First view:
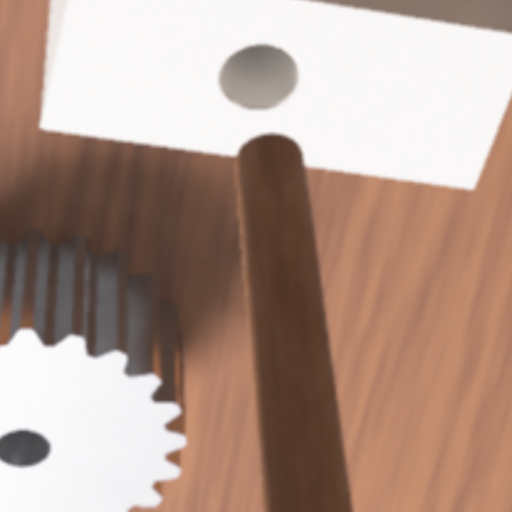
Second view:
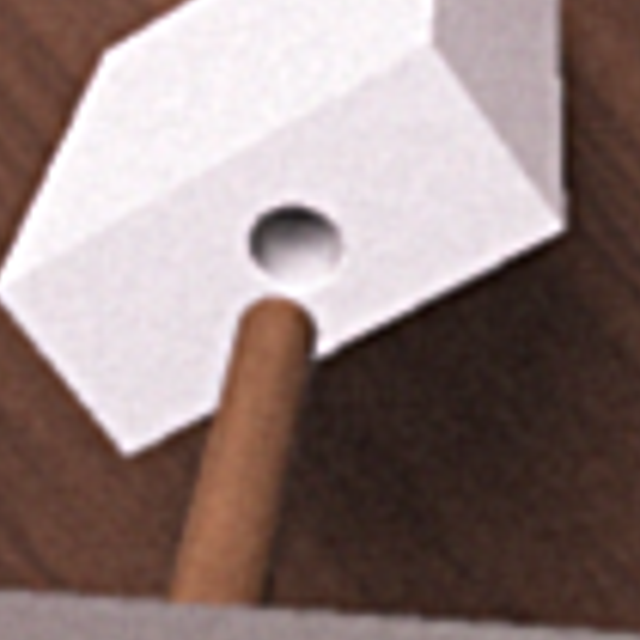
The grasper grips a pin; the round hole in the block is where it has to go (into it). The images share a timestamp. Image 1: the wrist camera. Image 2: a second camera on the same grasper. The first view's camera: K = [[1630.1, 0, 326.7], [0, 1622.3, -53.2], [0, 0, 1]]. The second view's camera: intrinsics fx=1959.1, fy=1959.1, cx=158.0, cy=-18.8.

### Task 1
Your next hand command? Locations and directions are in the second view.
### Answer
It's lined up and straight, so guide it straight in.
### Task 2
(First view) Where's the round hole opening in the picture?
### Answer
(260, 77)
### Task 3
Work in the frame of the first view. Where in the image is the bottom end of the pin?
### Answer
(269, 159)
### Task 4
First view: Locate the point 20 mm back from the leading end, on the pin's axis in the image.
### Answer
(286, 314)
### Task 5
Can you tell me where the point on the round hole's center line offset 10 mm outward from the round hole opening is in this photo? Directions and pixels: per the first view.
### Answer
(266, 140)
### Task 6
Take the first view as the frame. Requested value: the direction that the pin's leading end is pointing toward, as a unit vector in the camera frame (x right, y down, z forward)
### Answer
[-0.10, -0.53, 0.84]
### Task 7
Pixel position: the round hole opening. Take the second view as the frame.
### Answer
(296, 248)
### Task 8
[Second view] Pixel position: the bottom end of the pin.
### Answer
(277, 331)
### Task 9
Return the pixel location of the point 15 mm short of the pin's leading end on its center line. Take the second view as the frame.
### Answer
(252, 445)
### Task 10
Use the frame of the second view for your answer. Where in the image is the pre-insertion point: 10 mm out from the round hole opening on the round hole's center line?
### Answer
(282, 311)
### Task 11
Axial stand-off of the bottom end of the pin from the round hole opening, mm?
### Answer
12.8 mm
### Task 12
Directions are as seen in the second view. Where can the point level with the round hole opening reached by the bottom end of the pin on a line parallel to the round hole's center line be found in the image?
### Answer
(295, 248)
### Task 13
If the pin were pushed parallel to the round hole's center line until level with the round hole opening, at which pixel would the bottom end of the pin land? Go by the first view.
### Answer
(260, 77)
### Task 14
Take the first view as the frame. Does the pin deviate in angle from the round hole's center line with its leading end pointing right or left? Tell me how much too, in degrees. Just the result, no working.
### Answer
0°
